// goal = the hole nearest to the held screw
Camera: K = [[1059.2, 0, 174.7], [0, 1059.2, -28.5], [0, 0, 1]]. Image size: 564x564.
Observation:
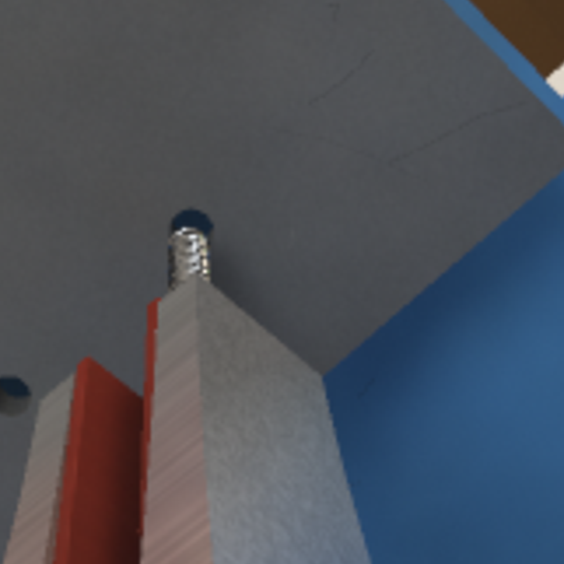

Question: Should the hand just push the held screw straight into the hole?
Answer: Not yet. Swing the held screw's rear end 7° to the left and 12° toward the viewer, pivoting on its leading end. Then slide it straight in.
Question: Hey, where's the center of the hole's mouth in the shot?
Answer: (191, 230)
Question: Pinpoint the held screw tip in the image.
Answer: (188, 244)
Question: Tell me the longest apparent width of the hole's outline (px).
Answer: 45
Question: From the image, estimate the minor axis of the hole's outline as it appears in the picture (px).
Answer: 43
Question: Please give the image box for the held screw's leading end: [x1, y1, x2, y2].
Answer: [168, 227, 208, 261]
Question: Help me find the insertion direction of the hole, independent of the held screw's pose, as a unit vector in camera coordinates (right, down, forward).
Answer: [0.09, -0.13, 0.99]
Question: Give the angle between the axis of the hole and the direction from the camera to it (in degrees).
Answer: 22
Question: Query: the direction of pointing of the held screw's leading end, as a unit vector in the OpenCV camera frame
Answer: [0.00, -0.35, 0.94]
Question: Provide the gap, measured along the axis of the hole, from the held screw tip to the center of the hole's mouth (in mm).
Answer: 5
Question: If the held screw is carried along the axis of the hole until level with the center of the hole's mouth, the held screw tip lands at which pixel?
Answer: (191, 230)
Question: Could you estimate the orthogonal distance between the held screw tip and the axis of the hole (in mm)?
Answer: 0
